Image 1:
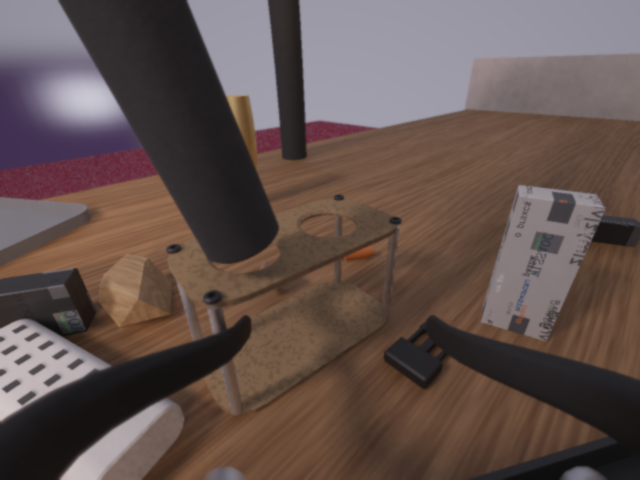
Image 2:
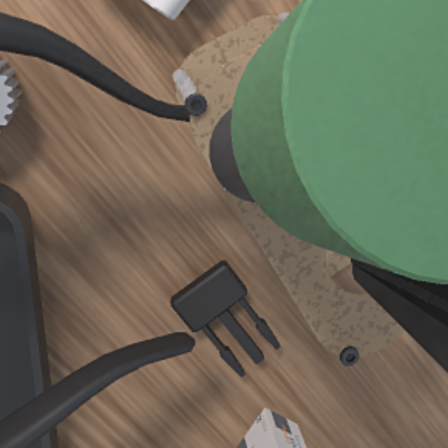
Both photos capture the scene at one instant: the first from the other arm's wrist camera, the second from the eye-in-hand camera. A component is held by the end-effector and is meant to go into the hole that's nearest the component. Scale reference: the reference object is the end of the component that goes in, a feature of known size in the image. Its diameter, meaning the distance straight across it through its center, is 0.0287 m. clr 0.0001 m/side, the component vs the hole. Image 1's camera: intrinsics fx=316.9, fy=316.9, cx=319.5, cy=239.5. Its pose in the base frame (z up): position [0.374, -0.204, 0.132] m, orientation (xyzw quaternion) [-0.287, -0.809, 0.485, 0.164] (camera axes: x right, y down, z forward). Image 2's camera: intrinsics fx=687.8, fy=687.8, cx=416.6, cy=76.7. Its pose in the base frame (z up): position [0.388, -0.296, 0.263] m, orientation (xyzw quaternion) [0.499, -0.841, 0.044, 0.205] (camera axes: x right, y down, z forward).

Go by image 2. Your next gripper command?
Tilt the component's back end 16° toward the bottom of the picture, pivoting on its tip. Move the component 14 mm to the right and 1 mm toward the top of the picture. Then guide it straight in.
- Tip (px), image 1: [244, 243]
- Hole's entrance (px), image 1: [246, 251]
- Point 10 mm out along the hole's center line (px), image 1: [243, 230]
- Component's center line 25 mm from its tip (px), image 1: [215, 182]
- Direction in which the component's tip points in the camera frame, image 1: [0.28, 0.82, 0.50]
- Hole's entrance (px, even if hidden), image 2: [303, 134]
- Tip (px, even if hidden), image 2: [262, 150]
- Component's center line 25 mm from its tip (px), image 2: [279, 145]
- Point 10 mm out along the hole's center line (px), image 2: [311, 141]
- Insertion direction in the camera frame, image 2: [-0.39, -0.13, 0.91]
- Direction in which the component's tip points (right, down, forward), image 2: [-0.38, 0.14, 0.92]
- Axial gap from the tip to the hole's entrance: 12 mm
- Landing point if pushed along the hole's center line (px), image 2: [254, 141]
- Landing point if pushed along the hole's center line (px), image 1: [248, 269]
